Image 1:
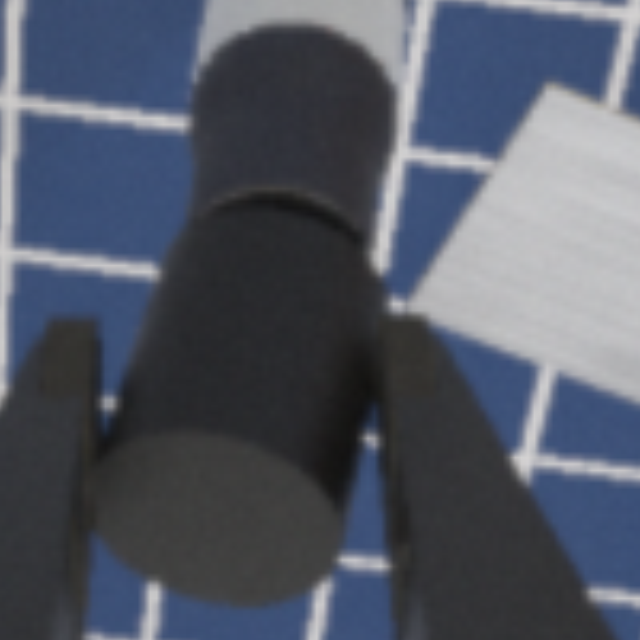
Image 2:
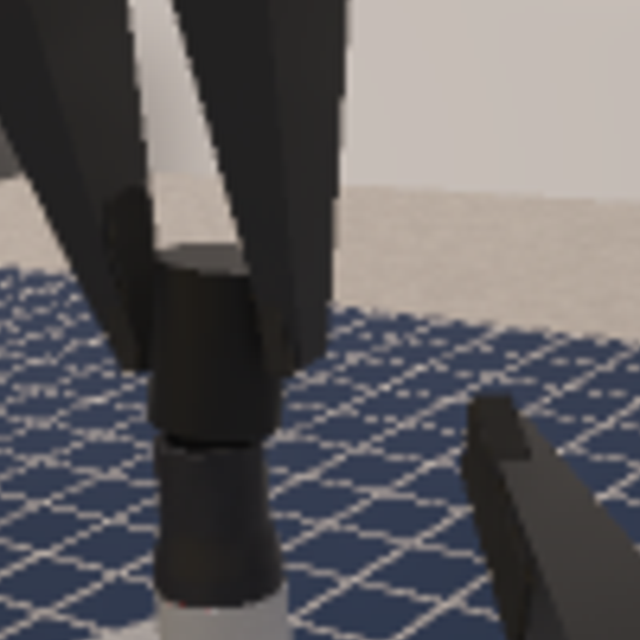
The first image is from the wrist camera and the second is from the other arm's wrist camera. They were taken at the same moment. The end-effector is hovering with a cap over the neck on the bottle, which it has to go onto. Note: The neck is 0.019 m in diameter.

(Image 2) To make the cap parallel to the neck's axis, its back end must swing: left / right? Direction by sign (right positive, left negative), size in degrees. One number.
-8

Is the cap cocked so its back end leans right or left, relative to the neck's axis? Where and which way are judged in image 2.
right

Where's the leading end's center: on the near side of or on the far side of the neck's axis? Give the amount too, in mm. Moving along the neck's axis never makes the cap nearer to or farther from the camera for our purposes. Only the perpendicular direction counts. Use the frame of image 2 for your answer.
far side, 1.7 mm

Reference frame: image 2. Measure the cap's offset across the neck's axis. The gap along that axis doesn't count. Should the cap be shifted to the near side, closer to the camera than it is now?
Yes
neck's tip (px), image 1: [276, 266]
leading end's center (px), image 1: [275, 294]
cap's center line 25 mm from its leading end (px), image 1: [220, 493]
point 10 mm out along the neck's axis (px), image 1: [268, 335]
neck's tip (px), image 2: [208, 434]
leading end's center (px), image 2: [213, 421]
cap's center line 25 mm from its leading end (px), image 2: [223, 277]
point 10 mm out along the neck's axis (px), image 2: [203, 377]
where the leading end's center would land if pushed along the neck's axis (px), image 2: [214, 431]
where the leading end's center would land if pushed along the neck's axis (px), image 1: [276, 282]

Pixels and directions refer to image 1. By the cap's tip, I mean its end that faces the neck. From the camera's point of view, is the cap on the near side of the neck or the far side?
The far side.

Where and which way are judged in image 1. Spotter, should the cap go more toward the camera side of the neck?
Yes
